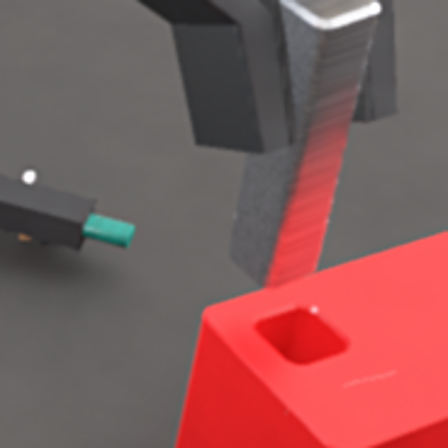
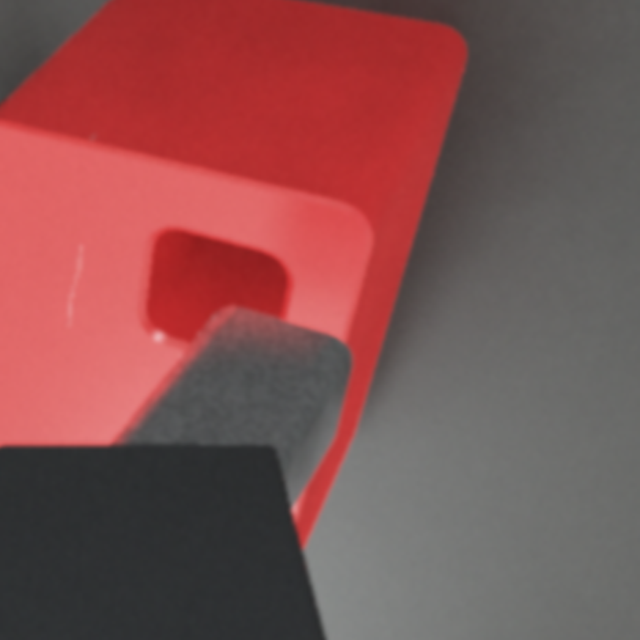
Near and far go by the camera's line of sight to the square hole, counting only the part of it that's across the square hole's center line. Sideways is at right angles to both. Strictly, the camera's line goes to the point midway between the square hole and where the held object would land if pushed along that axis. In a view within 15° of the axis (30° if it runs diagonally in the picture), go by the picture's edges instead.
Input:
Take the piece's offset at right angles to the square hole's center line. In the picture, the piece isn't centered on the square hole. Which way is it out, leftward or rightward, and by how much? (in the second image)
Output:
Rightward, 9.2 mm
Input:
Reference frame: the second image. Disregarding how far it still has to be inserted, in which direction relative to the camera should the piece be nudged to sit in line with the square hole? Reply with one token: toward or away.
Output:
away
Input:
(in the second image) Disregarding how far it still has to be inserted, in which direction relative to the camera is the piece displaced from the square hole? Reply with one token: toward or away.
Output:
toward
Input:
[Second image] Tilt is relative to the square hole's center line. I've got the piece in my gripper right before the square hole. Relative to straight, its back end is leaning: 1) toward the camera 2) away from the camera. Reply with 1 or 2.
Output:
1
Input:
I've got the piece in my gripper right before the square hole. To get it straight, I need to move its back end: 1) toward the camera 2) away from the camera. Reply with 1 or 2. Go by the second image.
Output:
2
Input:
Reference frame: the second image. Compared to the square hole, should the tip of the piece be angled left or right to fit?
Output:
Left.
